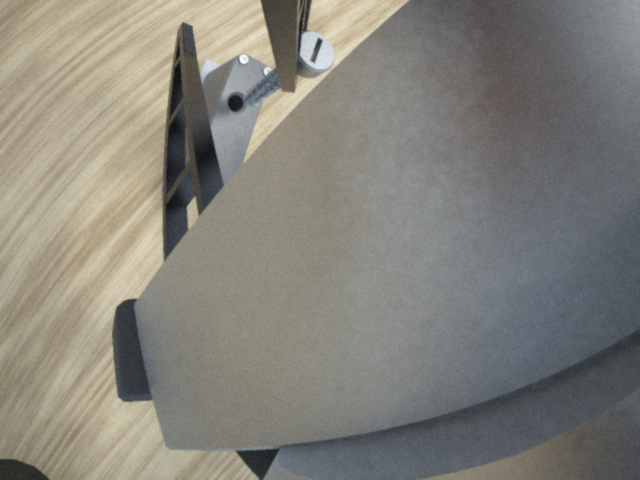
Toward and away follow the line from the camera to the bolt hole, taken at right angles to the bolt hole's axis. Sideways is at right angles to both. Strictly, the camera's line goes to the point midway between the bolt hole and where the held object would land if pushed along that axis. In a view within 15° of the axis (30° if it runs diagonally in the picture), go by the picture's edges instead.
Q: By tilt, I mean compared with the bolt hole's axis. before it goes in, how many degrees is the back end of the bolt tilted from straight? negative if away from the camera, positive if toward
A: +2°

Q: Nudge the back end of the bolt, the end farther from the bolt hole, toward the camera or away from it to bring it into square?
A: Away from it

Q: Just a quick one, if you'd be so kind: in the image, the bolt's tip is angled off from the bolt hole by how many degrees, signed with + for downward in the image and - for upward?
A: +11°

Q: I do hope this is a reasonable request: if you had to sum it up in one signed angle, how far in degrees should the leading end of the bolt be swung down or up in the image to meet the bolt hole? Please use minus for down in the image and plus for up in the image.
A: +11°

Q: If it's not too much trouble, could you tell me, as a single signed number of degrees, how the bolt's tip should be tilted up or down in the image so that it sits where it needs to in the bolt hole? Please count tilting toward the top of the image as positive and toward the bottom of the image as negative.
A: +11°
